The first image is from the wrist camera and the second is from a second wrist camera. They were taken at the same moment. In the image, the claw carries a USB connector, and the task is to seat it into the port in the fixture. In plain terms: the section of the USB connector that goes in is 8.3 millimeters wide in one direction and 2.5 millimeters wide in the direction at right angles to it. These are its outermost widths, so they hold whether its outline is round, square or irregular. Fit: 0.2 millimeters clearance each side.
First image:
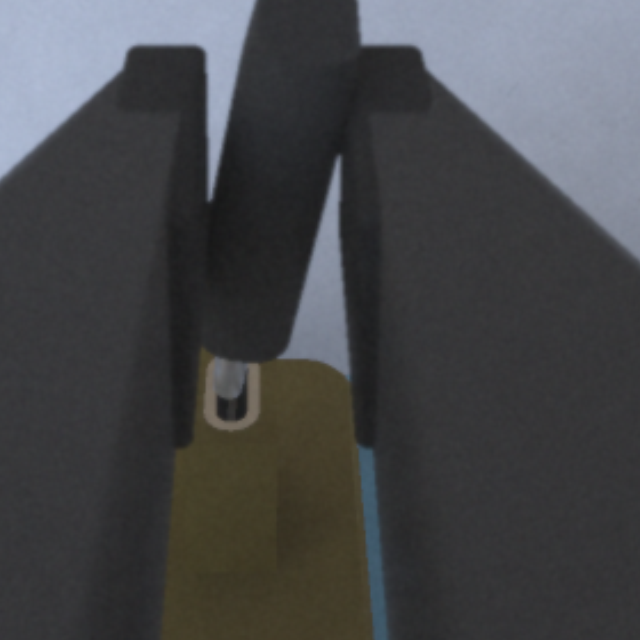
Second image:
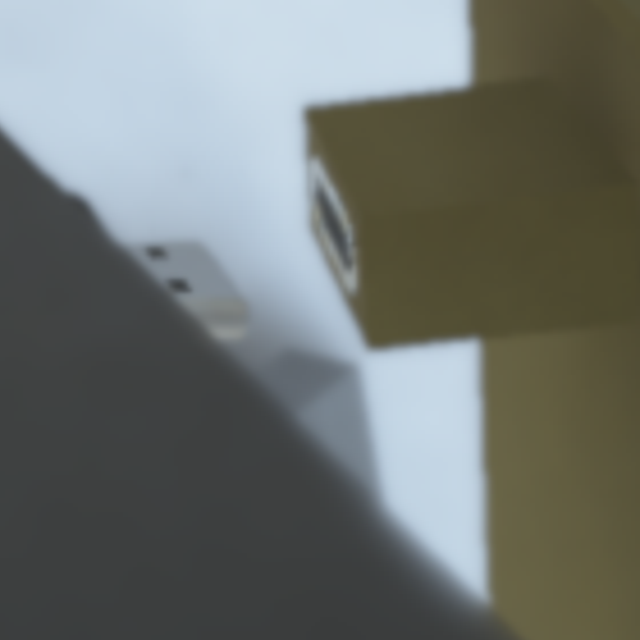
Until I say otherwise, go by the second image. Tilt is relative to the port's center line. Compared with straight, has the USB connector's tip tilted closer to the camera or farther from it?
Farther from the camera.
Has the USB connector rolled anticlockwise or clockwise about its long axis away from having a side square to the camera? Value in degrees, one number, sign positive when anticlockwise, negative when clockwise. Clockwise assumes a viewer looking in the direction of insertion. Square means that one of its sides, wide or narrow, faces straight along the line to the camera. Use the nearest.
-30
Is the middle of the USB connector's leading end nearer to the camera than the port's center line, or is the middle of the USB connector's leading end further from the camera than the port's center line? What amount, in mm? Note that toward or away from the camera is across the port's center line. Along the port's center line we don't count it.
Nearer, 4.6 mm
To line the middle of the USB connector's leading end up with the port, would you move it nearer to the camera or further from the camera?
Further
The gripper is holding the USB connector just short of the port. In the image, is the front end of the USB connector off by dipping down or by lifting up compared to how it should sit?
down
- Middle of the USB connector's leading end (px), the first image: (228, 363)
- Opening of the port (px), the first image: (232, 390)
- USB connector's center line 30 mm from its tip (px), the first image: (290, 93)
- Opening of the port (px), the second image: (333, 223)
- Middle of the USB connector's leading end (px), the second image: (223, 287)
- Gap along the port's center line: 7.3 mm
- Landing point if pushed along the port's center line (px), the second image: (356, 271)
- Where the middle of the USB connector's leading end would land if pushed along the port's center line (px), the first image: (229, 430)
